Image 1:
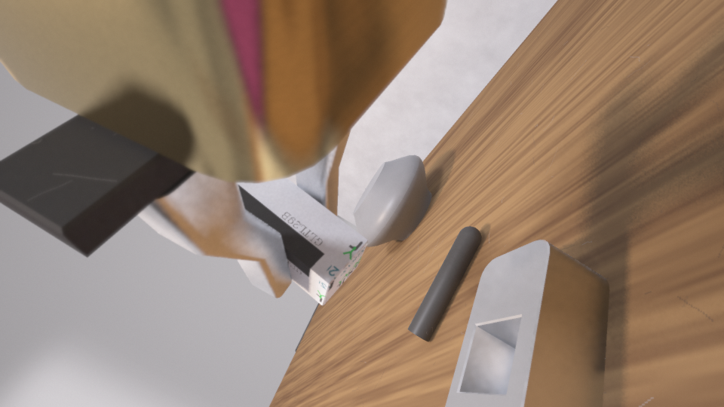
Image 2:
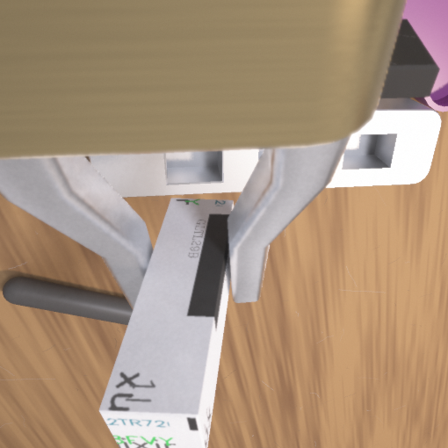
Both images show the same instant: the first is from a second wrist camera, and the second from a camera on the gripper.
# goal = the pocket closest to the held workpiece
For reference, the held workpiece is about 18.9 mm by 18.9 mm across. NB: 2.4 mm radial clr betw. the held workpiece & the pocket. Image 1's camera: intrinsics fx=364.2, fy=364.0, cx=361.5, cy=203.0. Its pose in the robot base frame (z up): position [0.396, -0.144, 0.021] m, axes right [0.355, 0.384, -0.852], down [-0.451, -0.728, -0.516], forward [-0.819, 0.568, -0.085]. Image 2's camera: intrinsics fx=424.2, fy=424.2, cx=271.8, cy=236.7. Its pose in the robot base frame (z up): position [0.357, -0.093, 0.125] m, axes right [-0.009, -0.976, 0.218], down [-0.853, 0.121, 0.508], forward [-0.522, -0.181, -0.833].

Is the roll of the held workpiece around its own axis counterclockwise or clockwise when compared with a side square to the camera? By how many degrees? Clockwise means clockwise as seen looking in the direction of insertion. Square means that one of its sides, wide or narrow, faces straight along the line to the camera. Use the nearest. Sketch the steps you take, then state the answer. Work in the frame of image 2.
Across its tip, its midline runs from (176, 220) to (233, 222)
Square to the camera, that would run from (176, 215) to (232, 228)
So it's rolled about 14° counterclockwise
=> 14 degrees counterclockwise

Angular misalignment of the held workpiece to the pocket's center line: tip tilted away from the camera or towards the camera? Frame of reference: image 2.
Towards

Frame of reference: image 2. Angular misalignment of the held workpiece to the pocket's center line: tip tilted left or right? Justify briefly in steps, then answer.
Tip at (205, 221)
50 mm back along its center line: (173, 360)
If it were straight, that would be at (224, 329)
The difference has a component of 58.0 px left
At about 4.48 px/mm, that's 58.0 / 4.48 = 12.9 mm
Its back end leans asin(12.9 / 50) = 15° that way, so its tip points right
=> Right

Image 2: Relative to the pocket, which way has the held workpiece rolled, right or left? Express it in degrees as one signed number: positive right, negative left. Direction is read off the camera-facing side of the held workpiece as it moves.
-3

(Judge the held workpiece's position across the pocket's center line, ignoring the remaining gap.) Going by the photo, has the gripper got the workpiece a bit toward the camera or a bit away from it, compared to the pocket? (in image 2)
A bit away from the camera, 2.3 mm.

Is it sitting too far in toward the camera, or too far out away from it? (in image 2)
Too far out away from it
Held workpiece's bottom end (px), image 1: (345, 274)
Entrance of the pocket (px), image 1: (488, 354)
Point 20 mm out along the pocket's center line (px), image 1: (436, 324)
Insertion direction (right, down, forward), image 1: [0.85, 0.52, 0.08]
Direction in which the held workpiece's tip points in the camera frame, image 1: [0.78, 0.58, -0.22]
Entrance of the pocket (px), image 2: (194, 156)
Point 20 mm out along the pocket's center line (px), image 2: (197, 175)
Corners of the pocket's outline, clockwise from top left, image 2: (163, 129), (221, 128), (222, 181), (167, 183)
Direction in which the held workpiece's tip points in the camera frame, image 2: [0.03, -0.68, 0.74]
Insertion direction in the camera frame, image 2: [-0.22, -0.51, 0.83]
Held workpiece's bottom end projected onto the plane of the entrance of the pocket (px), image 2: (194, 162)
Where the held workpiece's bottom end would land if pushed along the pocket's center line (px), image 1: (483, 355)
